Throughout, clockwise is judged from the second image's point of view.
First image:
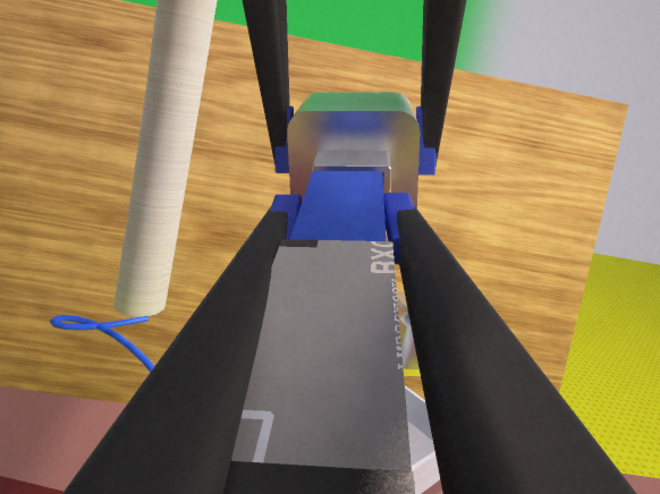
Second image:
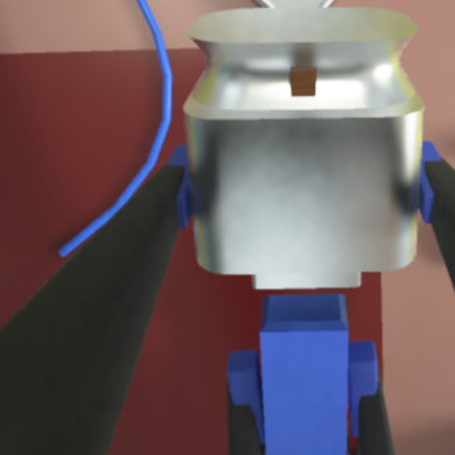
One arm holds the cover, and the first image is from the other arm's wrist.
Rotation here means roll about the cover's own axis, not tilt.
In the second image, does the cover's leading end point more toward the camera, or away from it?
Away
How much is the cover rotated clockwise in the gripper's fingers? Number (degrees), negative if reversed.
0.0
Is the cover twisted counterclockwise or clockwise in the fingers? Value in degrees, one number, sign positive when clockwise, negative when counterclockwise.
0.0
